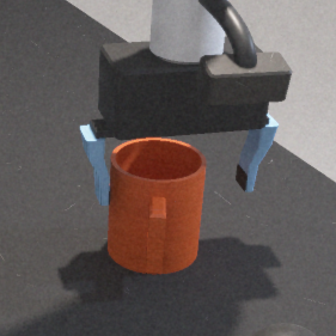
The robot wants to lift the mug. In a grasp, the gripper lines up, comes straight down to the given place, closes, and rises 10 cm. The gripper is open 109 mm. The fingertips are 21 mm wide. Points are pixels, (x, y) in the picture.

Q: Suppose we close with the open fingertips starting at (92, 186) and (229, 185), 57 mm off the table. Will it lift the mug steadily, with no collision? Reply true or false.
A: true
